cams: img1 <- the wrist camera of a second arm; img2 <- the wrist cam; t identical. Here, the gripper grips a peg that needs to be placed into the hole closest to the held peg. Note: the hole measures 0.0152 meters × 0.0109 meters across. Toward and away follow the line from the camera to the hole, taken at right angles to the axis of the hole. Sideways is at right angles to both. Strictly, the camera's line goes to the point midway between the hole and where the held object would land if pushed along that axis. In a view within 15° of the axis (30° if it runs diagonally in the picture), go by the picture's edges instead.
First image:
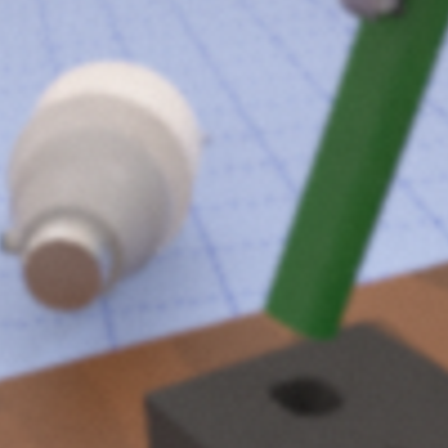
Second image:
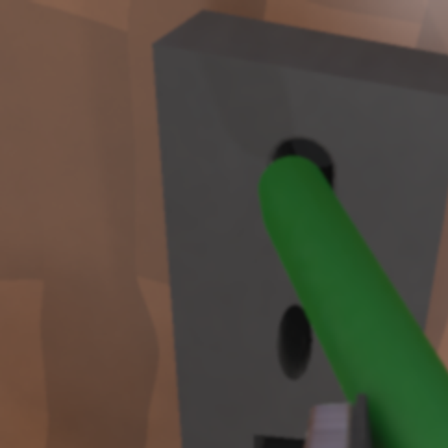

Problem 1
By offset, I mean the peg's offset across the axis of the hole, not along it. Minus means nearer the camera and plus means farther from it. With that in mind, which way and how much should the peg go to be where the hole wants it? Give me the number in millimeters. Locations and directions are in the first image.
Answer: -1.4 mm
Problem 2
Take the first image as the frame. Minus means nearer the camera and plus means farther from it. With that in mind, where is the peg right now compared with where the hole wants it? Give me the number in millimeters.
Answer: +1.4 mm
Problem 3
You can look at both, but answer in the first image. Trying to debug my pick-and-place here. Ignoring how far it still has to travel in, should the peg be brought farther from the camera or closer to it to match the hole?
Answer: Closer
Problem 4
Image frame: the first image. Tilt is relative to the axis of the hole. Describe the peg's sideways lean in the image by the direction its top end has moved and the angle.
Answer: Right, 20°
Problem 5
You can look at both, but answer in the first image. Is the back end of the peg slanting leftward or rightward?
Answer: It slants rightward.
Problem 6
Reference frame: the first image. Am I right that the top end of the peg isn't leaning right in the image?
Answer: No
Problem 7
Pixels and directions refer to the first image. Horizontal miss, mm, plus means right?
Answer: -0.8 mm
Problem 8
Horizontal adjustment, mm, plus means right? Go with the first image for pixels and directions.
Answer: 0.8 mm
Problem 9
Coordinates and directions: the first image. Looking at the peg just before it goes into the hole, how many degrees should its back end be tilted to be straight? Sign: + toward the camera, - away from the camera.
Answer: +8°
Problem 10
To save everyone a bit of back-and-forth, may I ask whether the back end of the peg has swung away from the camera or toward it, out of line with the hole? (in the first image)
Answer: Away
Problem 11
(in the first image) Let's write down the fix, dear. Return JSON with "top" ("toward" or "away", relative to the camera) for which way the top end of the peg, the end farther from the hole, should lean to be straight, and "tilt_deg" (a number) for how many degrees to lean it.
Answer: {"top": "toward", "tilt_deg": 8}
